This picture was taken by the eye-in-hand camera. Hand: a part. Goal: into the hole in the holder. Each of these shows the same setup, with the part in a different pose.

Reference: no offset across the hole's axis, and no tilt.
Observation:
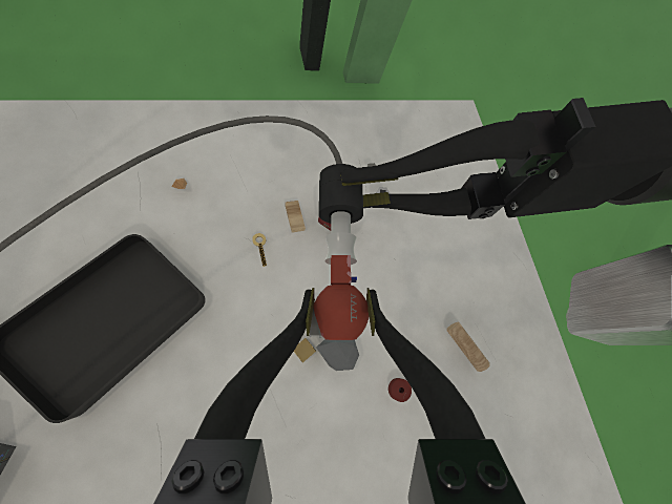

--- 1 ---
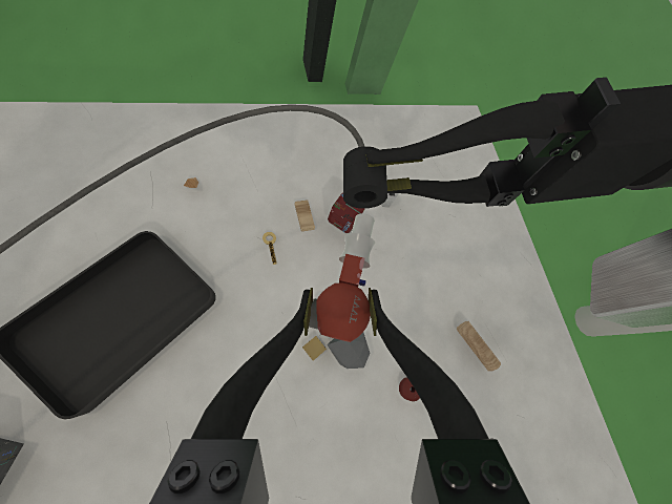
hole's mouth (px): [365, 197]

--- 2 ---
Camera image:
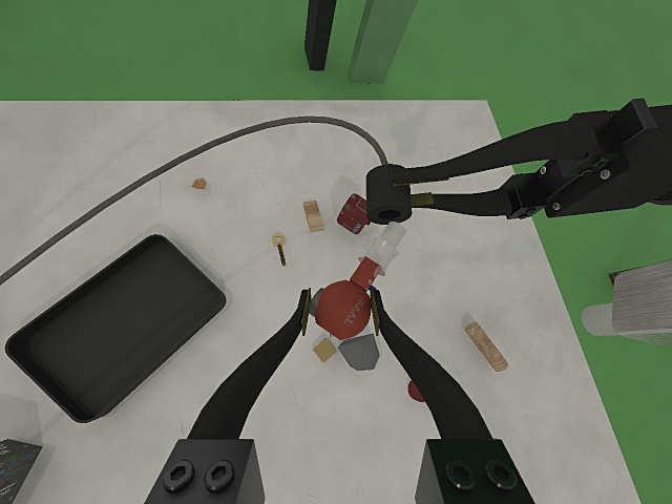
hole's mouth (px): [389, 215]

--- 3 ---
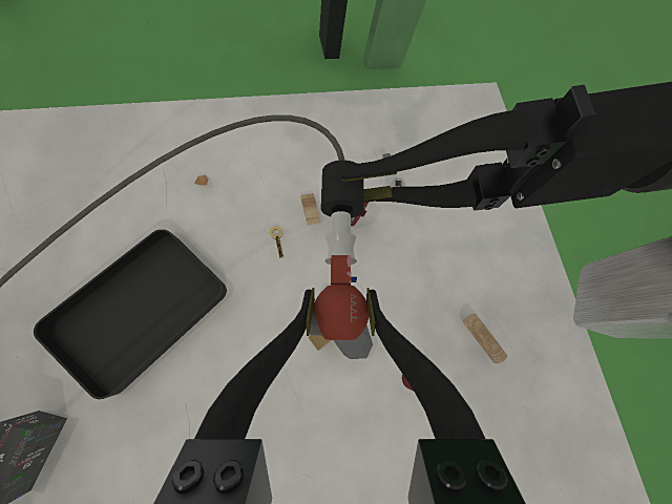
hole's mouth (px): [342, 210]

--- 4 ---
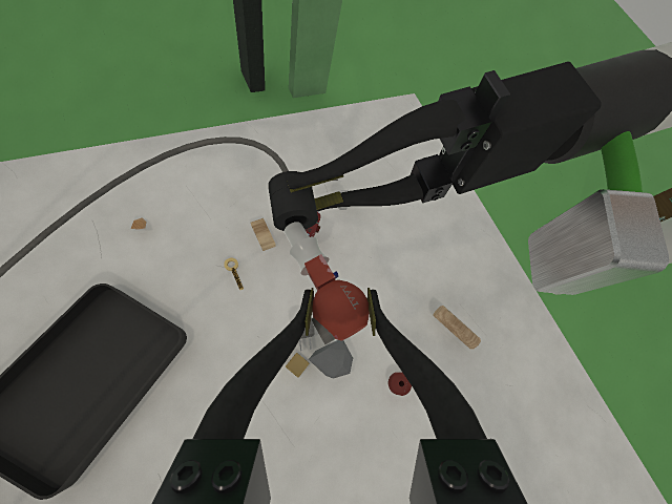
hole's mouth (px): [296, 221]

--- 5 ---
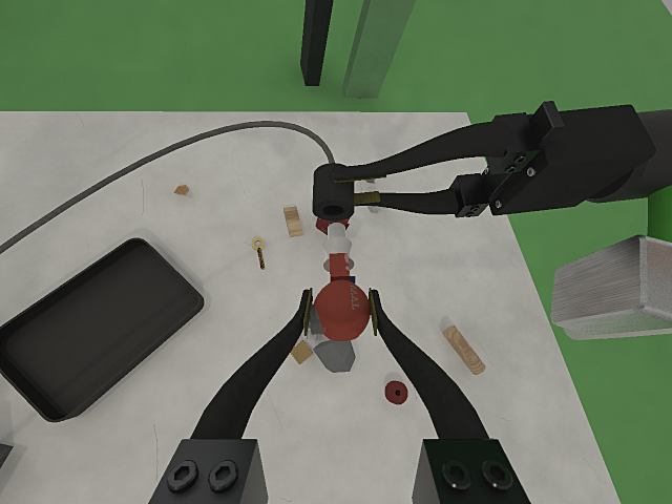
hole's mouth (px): [333, 211]

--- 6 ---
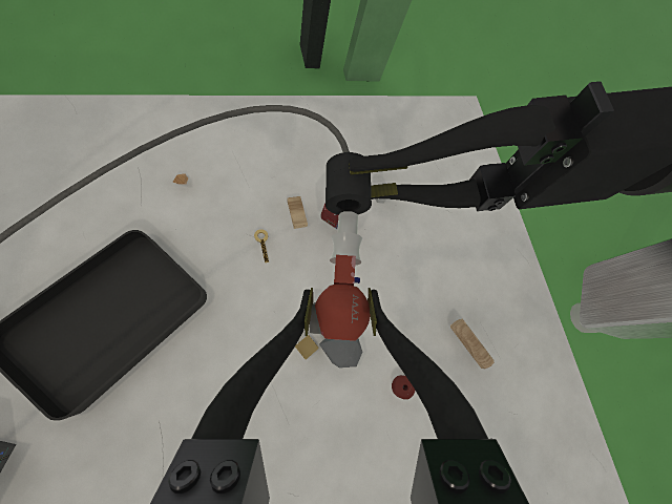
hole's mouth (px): [348, 205]

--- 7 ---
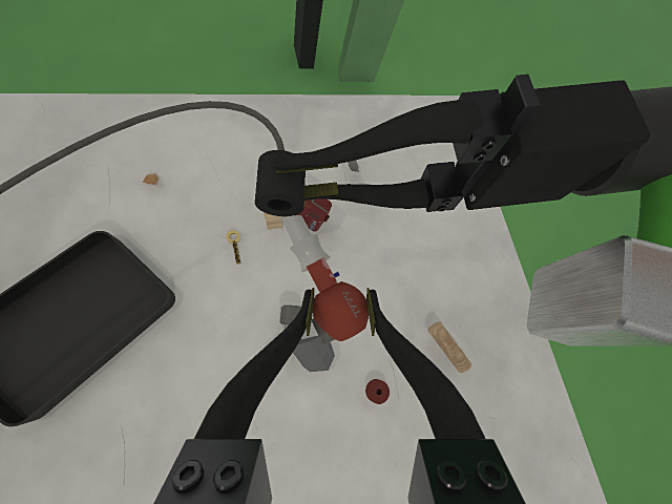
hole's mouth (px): [279, 206]
